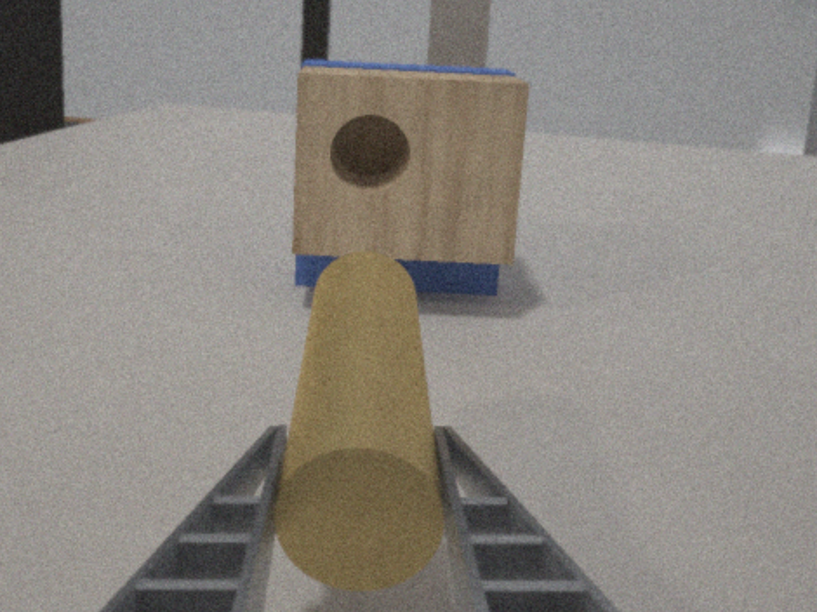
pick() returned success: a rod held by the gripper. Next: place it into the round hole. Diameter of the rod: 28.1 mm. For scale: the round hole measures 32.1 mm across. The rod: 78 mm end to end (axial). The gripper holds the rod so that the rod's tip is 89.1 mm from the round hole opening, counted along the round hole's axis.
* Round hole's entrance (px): [370, 154]
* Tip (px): [365, 298]
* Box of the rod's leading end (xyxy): [314, 251, 415, 344]
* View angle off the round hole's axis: 12°
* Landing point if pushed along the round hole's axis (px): [364, 206]
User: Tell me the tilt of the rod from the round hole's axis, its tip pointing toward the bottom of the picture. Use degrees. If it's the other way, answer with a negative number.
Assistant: -3
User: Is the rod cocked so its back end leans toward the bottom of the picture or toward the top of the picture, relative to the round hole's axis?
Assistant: Down
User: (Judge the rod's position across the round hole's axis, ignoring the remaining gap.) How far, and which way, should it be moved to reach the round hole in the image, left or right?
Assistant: 2.0 mm right
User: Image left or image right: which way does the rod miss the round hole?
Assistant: Image left
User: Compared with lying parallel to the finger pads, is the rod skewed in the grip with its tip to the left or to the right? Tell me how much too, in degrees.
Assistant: 1° right
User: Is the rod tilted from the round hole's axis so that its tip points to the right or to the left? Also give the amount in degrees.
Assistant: 1° right
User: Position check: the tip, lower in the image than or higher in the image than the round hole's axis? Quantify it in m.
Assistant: 0.0215 m lower
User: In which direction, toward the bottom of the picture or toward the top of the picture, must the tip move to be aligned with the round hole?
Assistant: Up
